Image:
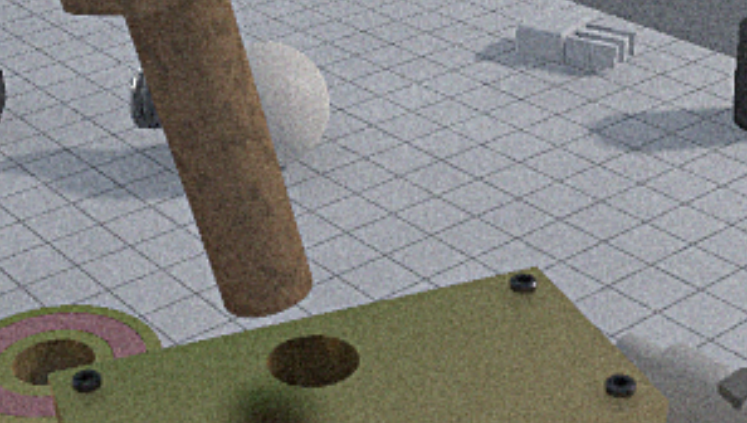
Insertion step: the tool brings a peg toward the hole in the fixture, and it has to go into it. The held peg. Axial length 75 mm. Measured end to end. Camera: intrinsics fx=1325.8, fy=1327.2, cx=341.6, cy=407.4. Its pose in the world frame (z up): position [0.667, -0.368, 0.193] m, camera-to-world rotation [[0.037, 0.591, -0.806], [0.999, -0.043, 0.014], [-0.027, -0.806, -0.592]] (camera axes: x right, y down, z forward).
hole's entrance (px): (313, 360)
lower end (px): (268, 291)
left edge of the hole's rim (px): (266, 363)
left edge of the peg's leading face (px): (224, 302)
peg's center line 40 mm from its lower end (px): (193, 58)
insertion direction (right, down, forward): [0.03, 0.81, 0.59]
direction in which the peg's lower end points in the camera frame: [0.24, 0.79, 0.57]
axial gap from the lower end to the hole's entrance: 12.3 mm
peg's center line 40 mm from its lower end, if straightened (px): (251, 51)
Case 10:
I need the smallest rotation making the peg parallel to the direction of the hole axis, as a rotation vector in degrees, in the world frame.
[-12, 1, 0]
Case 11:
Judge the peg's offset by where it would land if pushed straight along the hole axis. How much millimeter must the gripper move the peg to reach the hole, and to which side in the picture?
6.6 mm to the right
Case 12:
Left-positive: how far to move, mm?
-6.6 mm
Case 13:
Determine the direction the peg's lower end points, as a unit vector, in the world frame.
[0.01, 0.21, -0.98]
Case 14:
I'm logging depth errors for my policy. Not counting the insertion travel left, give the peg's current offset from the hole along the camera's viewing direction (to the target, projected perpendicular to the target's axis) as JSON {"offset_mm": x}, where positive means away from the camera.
{"offset_mm": 2.2}
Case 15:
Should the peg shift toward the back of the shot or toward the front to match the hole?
Toward the front
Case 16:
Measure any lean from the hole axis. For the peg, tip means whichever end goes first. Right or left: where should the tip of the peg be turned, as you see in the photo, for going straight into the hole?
left
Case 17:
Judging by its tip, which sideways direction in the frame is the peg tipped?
Right
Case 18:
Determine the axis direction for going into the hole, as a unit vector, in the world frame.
[0.00, 0.00, -1.00]
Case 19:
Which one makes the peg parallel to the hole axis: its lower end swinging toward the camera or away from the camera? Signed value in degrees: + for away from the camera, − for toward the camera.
+1.0
